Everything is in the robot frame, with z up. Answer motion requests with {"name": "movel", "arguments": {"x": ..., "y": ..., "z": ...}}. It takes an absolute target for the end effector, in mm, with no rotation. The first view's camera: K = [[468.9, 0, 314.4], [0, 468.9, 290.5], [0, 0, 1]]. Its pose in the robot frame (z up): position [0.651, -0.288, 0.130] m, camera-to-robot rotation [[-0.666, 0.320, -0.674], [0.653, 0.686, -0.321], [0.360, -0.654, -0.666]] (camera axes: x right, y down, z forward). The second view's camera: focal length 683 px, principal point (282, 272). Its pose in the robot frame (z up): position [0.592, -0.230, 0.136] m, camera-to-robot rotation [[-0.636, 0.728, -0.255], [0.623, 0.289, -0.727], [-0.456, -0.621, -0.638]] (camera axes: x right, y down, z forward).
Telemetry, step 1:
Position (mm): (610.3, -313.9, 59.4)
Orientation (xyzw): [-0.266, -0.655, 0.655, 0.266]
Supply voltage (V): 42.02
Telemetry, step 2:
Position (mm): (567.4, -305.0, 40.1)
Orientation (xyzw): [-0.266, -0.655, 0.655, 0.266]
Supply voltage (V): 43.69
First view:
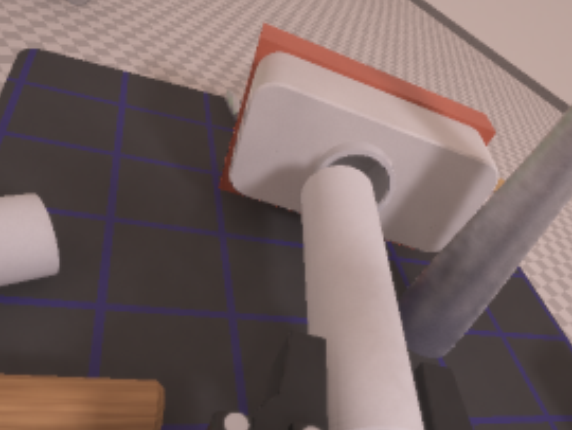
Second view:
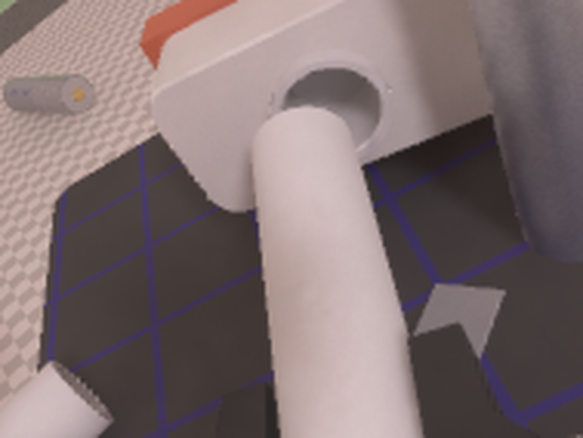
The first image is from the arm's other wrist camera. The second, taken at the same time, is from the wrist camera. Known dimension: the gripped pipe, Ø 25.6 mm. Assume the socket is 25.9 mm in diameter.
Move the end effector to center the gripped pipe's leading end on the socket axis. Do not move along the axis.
{"name": "movel", "arguments": {"x": 561.7, "y": -299.4, "z": 38.7}}
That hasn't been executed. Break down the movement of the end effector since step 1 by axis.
(-42.9, 8.9, -19.3)
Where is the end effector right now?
(567.4, -305.0, 40.1)
